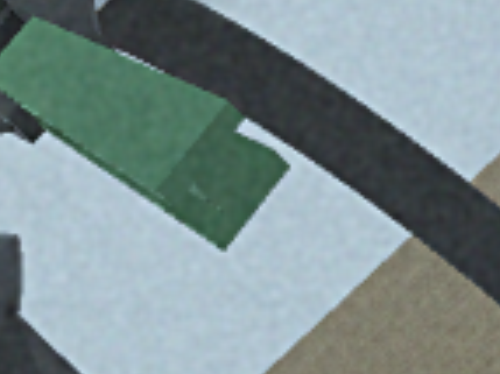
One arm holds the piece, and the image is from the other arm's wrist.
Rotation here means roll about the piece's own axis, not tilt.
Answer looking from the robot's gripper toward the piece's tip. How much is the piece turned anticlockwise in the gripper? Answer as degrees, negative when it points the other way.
-4.7
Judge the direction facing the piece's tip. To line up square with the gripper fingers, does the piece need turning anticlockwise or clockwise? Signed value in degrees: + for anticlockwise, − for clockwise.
-4.7
